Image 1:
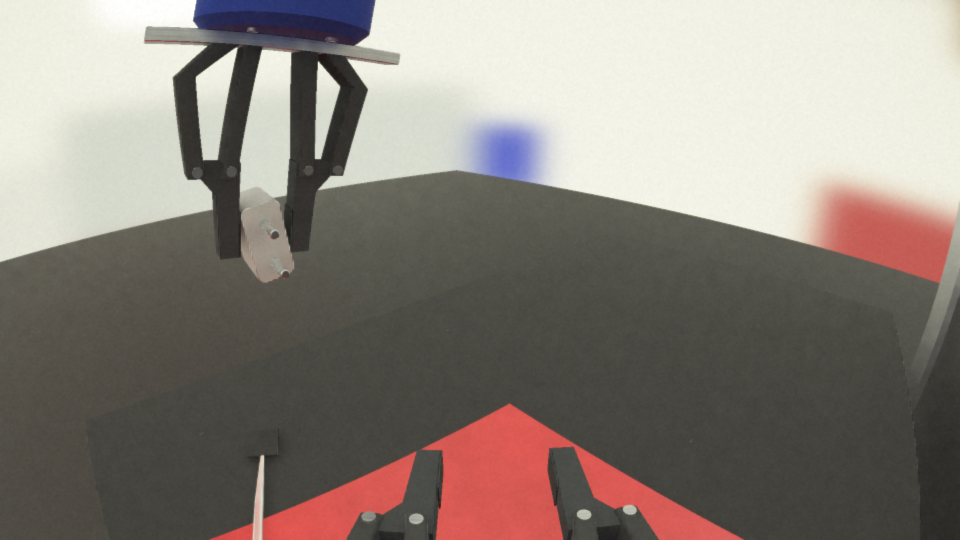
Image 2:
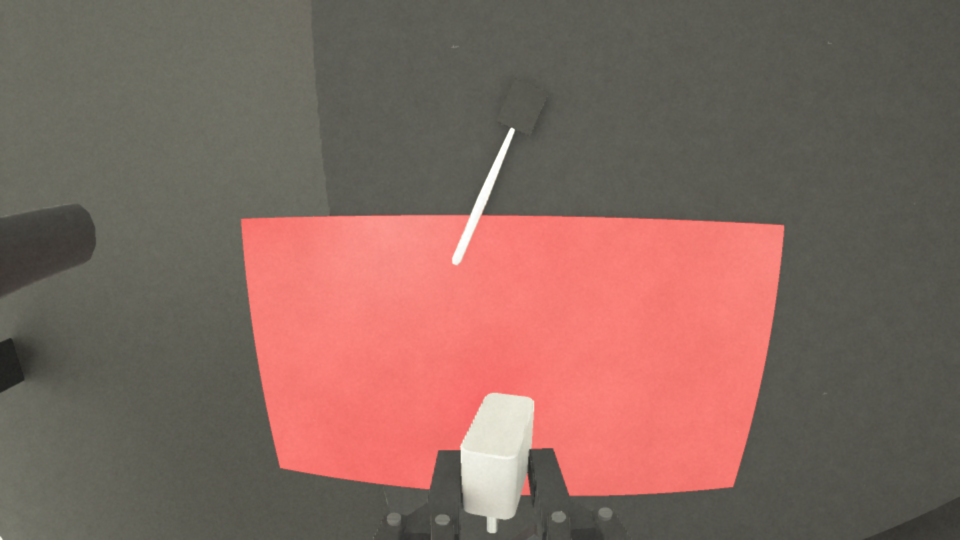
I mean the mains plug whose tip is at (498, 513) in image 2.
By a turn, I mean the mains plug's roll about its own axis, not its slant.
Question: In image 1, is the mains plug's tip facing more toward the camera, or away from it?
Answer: Toward
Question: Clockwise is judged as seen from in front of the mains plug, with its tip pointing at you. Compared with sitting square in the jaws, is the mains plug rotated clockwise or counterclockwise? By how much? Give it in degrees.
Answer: 16° counterclockwise
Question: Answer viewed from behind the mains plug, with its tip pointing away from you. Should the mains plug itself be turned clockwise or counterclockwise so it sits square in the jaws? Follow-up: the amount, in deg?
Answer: 16° counterclockwise
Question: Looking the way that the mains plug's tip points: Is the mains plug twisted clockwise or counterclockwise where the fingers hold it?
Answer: Clockwise
